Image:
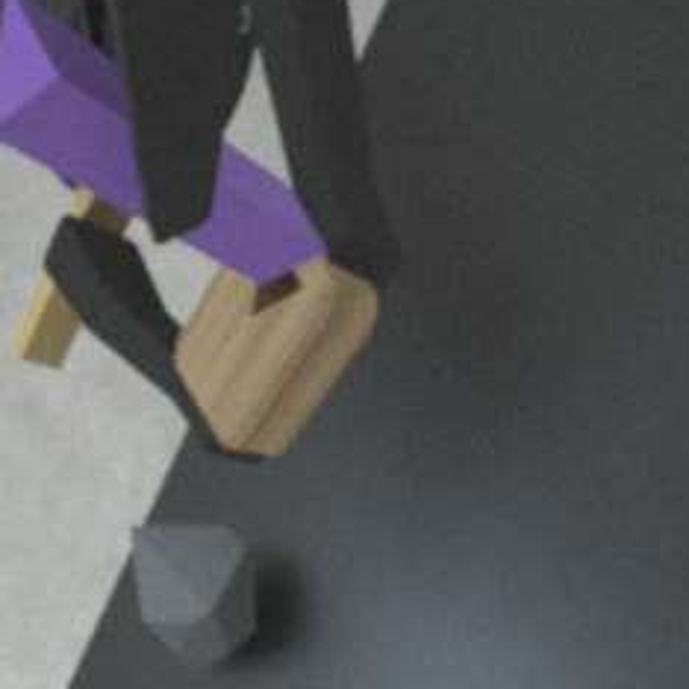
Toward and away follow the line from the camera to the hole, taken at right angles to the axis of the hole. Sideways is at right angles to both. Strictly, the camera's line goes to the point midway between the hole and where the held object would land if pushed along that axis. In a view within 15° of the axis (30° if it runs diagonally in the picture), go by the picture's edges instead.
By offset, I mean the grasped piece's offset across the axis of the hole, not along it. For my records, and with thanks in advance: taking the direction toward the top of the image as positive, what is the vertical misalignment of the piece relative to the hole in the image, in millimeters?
+5.6 mm
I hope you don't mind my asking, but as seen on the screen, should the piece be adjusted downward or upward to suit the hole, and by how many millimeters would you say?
Downward, 5.6 mm
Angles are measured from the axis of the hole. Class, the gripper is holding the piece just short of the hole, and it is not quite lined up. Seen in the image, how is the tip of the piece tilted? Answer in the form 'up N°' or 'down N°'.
down 6°
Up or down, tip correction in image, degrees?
Up 6°
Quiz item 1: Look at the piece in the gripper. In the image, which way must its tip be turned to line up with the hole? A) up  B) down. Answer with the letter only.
A
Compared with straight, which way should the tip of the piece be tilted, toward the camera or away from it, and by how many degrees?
Toward the camera, 3°
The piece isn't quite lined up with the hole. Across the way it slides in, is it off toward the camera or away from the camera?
toward
